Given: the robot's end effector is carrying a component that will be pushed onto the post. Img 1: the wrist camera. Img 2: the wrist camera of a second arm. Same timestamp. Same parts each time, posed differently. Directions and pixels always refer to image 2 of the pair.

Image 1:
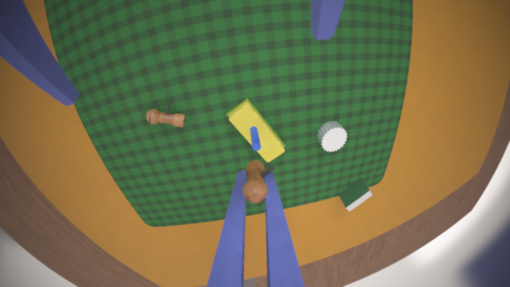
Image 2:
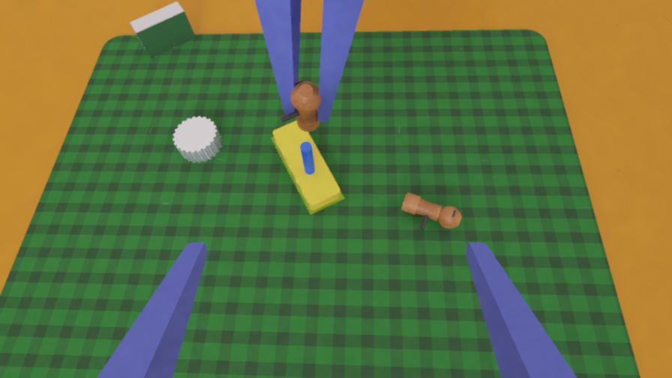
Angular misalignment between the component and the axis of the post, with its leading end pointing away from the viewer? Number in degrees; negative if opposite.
12

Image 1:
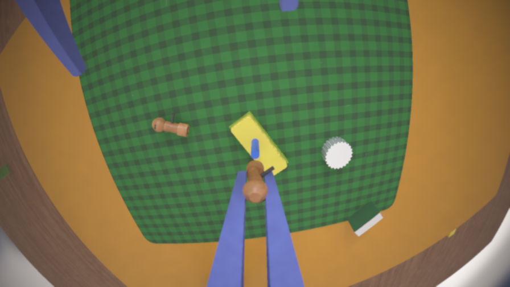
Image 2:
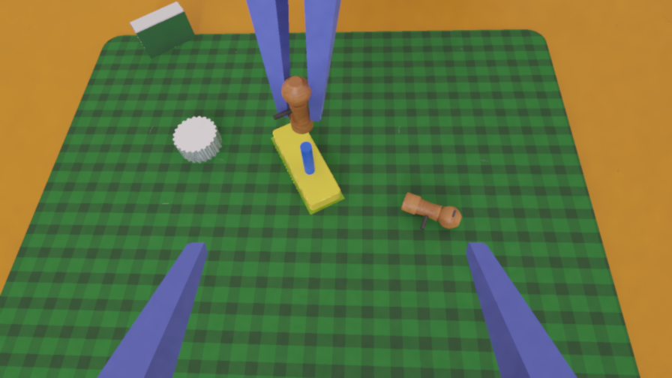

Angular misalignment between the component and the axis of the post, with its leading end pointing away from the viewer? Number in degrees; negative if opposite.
0

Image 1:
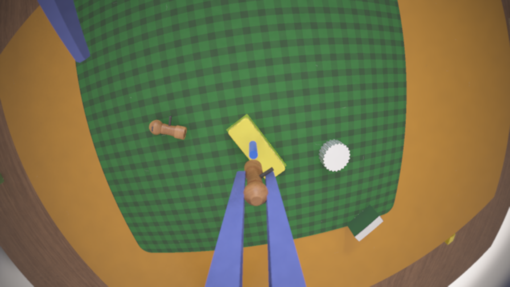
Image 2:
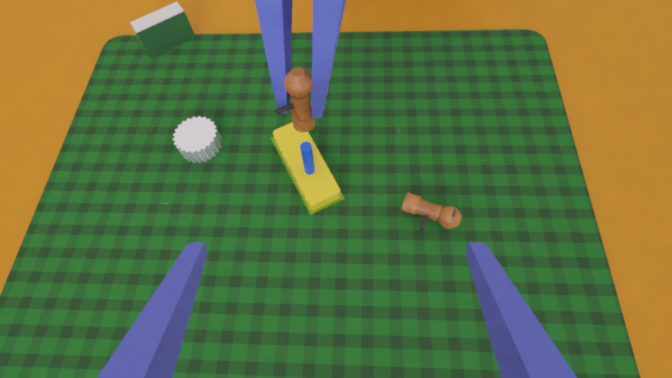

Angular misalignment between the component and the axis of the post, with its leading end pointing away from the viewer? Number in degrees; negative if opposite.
-9

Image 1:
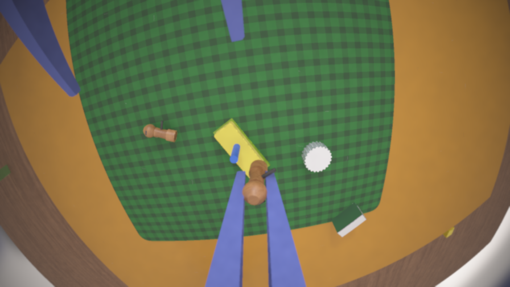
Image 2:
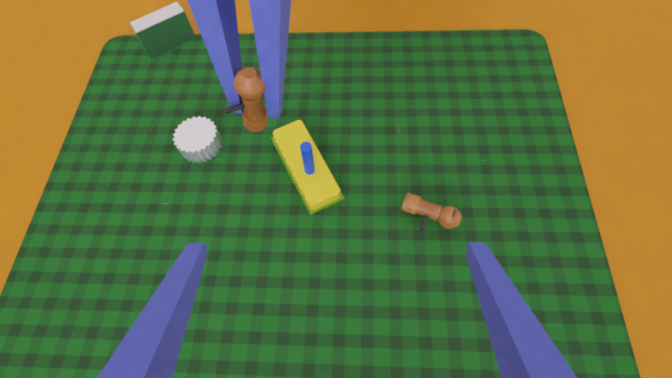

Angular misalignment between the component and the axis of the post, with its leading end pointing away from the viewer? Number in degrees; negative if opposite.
-1
